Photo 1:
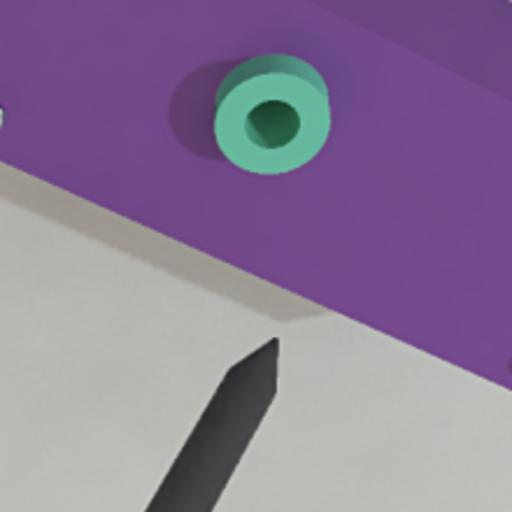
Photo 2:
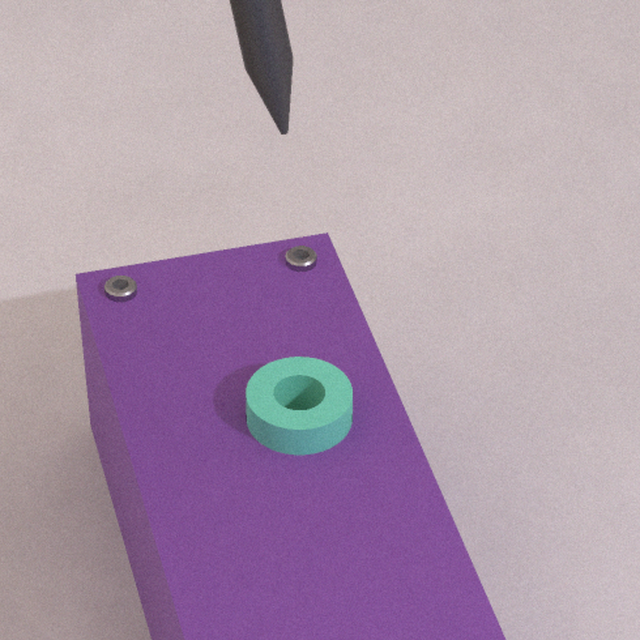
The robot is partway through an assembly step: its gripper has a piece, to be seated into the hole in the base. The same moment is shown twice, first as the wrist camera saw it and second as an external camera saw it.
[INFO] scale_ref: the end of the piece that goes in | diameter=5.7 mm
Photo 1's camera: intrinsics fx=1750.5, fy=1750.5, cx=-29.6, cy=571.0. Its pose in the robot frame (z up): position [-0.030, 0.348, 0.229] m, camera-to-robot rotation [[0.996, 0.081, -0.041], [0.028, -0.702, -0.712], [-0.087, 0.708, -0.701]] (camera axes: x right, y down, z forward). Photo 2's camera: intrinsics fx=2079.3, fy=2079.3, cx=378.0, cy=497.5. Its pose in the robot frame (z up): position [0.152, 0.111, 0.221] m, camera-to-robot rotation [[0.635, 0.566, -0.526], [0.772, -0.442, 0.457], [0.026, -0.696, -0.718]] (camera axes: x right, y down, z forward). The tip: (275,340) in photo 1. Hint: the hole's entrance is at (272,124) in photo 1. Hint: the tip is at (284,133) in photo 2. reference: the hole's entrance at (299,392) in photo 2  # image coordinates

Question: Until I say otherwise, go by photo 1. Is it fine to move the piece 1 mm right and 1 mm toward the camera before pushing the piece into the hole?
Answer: Not yet. Swing the piece's rear end 20° right and 5° away from the camera, pivoting on its tip. Then make that move, and slide it straight in.
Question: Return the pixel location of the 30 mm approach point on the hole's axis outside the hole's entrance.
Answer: (281,266)
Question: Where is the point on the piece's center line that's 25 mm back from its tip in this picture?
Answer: (197,478)
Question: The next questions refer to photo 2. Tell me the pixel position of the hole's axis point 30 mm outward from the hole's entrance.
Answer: (299,211)
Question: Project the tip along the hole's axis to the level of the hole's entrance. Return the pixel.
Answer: (286,394)
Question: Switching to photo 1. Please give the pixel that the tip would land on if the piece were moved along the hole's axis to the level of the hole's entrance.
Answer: (263,134)
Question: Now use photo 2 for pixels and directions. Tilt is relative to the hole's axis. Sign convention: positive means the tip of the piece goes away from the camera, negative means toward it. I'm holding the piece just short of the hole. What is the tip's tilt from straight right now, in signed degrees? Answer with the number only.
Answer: -17
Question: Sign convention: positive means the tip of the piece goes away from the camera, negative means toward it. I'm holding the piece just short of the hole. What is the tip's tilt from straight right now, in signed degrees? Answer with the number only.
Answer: -17
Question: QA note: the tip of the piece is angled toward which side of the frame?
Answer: Right
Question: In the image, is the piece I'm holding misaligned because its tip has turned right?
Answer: Yes
